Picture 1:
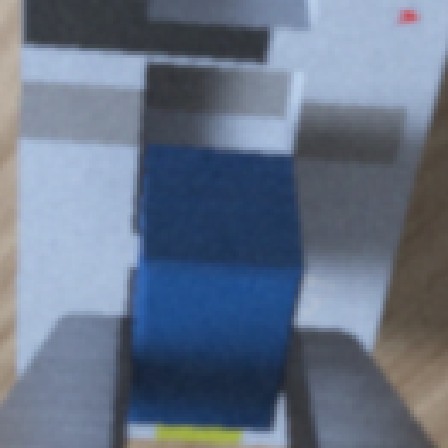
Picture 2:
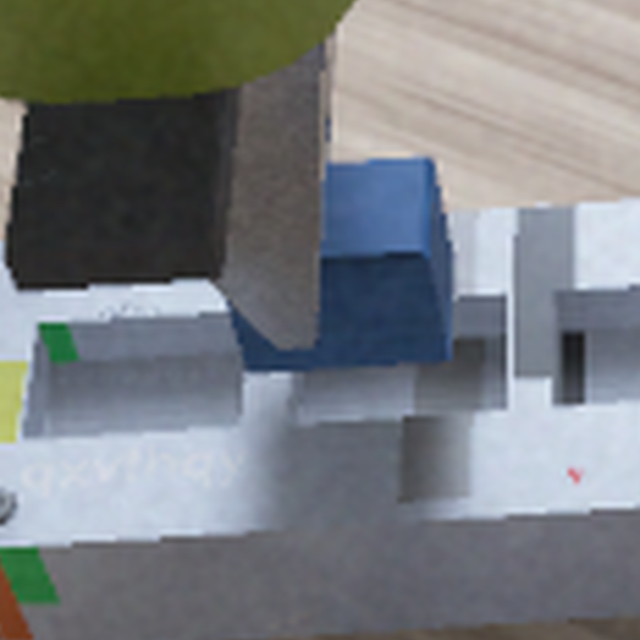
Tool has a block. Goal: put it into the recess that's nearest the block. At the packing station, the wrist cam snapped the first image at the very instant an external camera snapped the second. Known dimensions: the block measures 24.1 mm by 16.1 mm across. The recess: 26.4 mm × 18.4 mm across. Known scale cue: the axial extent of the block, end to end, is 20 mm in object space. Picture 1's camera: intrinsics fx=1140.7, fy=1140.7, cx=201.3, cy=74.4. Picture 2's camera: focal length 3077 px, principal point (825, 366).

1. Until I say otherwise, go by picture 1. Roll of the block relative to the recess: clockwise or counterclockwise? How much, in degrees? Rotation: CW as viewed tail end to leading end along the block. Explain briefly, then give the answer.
Across its leading end, its midline runs from (147, 221) to (270, 229)
Matched to the recess, that would run from (147, 221) to (270, 229)
So it's rolled about 0°
Answer: 0°
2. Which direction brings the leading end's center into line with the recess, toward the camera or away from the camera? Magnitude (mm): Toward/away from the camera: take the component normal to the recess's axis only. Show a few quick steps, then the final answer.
Picture 1: leading end at (209, 225), recess at (213, 157)
Picture 2: leading end at (353, 320), recess at (399, 357)
Let g be the gap along the axis, d the offset away from picture 1's camera, and s the offset to the right in picture 1
s ≈ -0.7 mm
In picture 1 it looks 7.9 mm out along the axis: 0.61 g + 0.79 d = 7.9
In picture 2 it looks -4.2 mm across the axis (right is positive): -1.0 d - 0.1 s = -4.2
Solving: g = 7.4 mm, d = 4.3 mm
Answer: Toward, 4.3 mm
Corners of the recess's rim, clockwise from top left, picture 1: (145, 60), (305, 72), (275, 244), (130, 234)
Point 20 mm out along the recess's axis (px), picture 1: (216, 273)
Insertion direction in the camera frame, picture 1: [-0.01, -0.55, 0.83]
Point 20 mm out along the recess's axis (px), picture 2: (373, 251)
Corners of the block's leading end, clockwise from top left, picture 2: (264, 280), (448, 268), (445, 361), (256, 373)
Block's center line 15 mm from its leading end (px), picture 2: (333, 239)
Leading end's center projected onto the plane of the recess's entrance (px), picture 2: (363, 358)
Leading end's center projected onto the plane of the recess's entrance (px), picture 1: (208, 185)
